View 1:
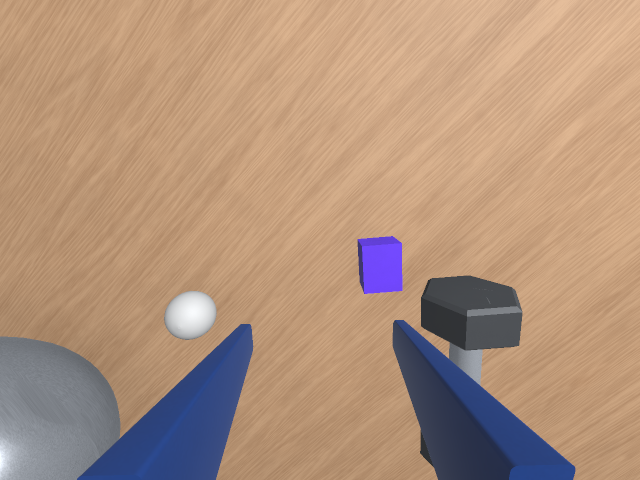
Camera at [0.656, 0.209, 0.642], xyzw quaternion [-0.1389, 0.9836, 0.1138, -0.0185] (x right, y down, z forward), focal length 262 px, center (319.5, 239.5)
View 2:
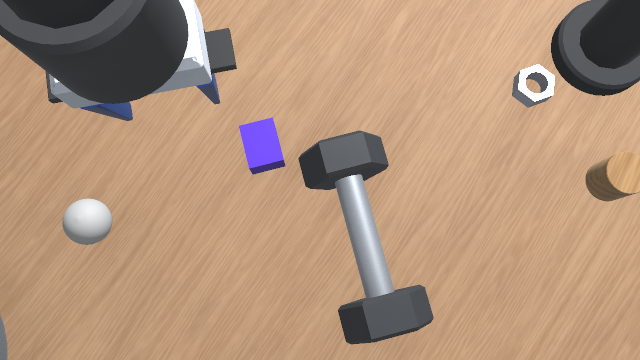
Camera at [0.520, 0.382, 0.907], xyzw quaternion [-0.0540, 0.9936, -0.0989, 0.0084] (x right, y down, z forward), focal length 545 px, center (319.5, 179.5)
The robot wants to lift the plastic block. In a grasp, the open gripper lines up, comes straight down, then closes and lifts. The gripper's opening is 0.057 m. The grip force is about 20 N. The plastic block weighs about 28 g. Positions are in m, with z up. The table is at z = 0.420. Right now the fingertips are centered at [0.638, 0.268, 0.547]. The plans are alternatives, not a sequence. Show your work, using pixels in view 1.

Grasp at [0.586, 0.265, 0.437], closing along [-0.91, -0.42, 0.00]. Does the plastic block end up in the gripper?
Open fingertips: [347, 274] and [416, 263]
Their height above the table: 0.017 m
Way in: clear.
The fingers overlap it by 0.008 m from their tips.
Width at the pads: 0.031 m
Once gripped, the pads press on it head-on.
Weight: about 28 g
Center of mass: [379, 264], 0.003 m horizontally from the middle of where it's gripped
The pads can hold that.
Answer: Yes

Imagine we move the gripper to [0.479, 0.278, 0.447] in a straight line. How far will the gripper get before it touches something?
Path of the gripper's tip: [322, 334] to [500, 321]
Height above the table: 0.127 m to 0.027 m
After 0.119 m, a finger hits the dumbbell at [509, 316].
Answer: About 0.119 m

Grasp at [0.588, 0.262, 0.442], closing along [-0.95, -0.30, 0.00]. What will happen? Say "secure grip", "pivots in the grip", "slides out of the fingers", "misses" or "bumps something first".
Open fingertips: [346, 268] and [417, 267]
Their height above the table: 0.022 m
Way in: clear.
The fingers overlap it by 0.003 m from their tips.
Width at the pads: 0.031 m
Once gripped, the pads press on it head-on.
Weight: about 28 g
Center of mass: [379, 264], 0.000 m horizontally from the middle of where it's gripped
The pads can hold that.
Answer: secure grip

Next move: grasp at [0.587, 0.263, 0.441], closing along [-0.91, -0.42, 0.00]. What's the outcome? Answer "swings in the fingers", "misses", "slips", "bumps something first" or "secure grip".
Open fingertips: [347, 273] and [417, 263]
Their height above the table: 0.021 m
Way in: clear.
The fingers overlap it by 0.004 m from their tips.
Width at the pads: 0.031 m
Once gripped, the pads press on it head-on.
Weight: about 28 g
Center of mass: [379, 264], 0.001 m horizontally from the middle of where it's gripped
The pads can hold that.
Answer: secure grip

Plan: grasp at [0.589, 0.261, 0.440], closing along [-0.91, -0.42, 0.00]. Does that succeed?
Open fingertips: [346, 269] and [415, 259]
Their height above the table: 0.020 m
Way in: clear.
The fingers overlap it by 0.006 m from their tips.
Width at the pads: 0.031 m
Once gripped, the pads press on it head-on.
Weight: about 28 g
Center of mass: [379, 264], 0.002 m horizontally from the middle of where it's gripped
The pads can hold that.
Answer: Yes.

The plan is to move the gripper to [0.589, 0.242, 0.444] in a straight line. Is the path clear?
Path of the gripper's tip: [322, 334] to [389, 244]
Height above the table: 0.127 m to 0.024 m
Nothing is in the way.
Answer: Yes.

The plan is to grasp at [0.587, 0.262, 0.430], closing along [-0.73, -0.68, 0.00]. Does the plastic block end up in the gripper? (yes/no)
Open fingertips: [349, 276] and [410, 247]
Their height above the table: 0.010 m
Way in: clear.
The fingers overlap it by 0.016 m from their tips.
Width at the pads: 0.035 m
Once gripped, the pads press on it head-on.
Weight: about 28 g
Center of mass: [379, 264], 0.000 m horizontally from the middle of where it's gripped
The pads can hold that.
Answer: yes

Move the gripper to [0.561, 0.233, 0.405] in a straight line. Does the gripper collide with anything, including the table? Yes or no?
Path of the gripper's tip: [322, 334] to [411, 232]
Height above the table: 0.127 m to -0.015 m
After 0.121 m, a finger hits the plastic block at [362, 246].
Answer: Yes
